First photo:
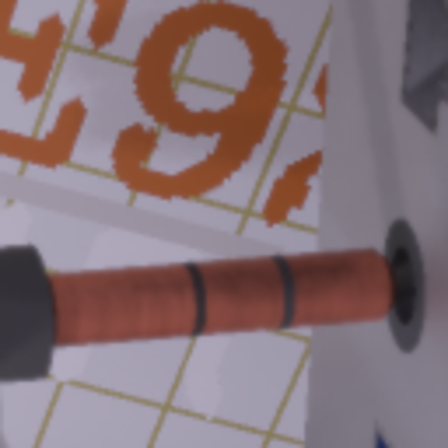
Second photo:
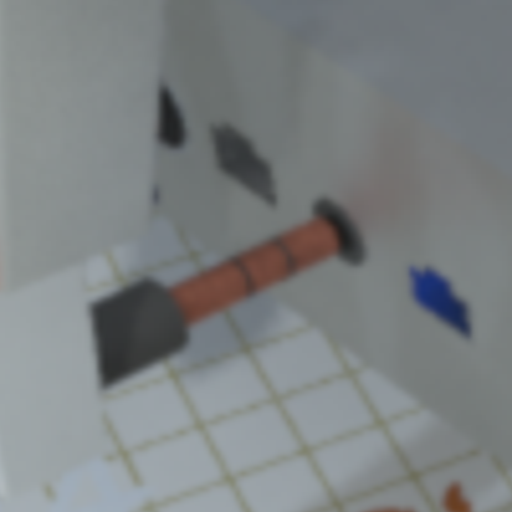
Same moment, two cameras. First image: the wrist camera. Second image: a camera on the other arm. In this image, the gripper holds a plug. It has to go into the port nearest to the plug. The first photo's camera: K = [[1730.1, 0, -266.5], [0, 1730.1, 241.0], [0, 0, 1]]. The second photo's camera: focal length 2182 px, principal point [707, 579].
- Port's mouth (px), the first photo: [403, 285]
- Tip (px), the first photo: [385, 283]
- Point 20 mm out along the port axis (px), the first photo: [165, 295]
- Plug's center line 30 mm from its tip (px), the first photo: [37, 311]
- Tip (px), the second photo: [328, 234]
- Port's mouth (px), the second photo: [339, 232]
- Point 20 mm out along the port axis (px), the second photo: [235, 299]
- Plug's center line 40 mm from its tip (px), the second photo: [104, 343]
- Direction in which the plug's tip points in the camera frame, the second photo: [0.68, -0.47, 0.56]
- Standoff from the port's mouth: 0.002 m
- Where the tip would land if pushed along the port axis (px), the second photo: [337, 229]
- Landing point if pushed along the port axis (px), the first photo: [405, 282]

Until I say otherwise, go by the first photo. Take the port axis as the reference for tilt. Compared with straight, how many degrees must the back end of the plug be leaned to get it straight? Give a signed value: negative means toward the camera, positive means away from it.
+7.2°

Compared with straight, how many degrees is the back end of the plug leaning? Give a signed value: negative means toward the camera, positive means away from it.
-7.2°

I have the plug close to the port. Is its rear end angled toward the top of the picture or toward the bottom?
Bottom

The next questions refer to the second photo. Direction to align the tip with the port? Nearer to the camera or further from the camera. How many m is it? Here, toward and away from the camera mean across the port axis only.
0.000 m
